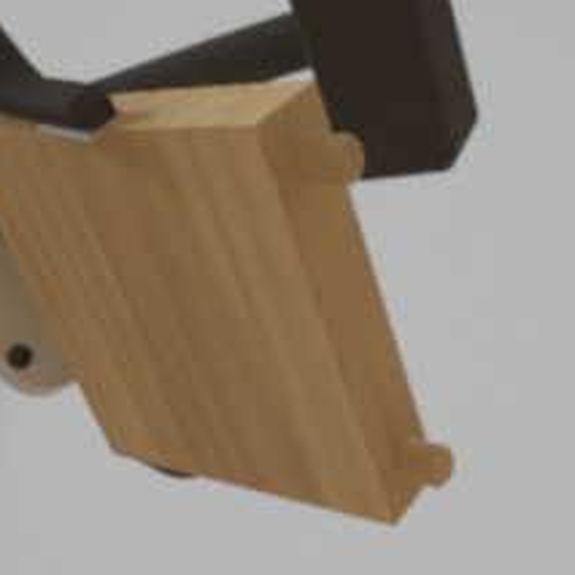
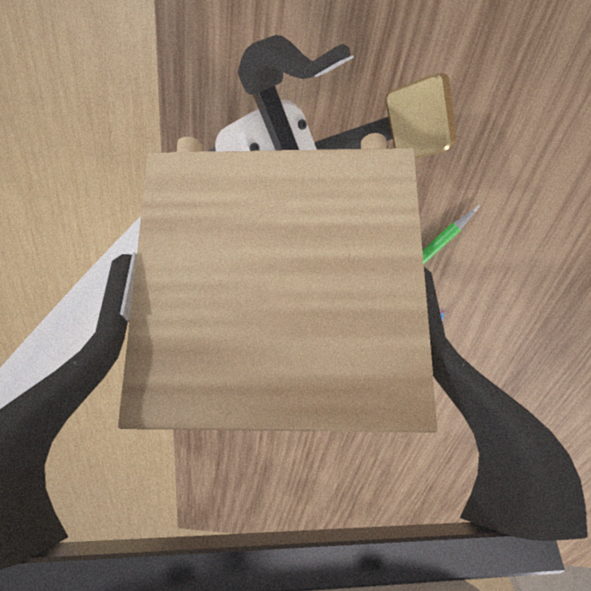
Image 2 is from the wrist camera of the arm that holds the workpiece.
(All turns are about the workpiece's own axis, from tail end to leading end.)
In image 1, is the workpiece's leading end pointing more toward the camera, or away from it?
toward
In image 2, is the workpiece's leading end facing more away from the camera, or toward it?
away
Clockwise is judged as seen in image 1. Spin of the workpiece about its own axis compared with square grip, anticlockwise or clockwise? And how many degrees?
8.6 deg clockwise
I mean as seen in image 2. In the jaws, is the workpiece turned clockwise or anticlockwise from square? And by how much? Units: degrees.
8.6 deg anticlockwise
